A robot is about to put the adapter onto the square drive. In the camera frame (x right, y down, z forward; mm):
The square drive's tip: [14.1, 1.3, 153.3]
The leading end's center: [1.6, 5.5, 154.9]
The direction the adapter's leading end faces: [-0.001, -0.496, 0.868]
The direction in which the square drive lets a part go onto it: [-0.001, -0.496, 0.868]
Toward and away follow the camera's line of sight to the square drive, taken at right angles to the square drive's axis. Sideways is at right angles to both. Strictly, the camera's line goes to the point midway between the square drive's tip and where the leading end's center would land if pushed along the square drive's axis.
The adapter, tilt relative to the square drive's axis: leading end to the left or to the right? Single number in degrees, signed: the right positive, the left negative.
0
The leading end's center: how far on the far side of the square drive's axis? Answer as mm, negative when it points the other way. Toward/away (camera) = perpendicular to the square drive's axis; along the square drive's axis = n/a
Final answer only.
3.2
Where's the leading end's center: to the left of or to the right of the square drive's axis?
Left
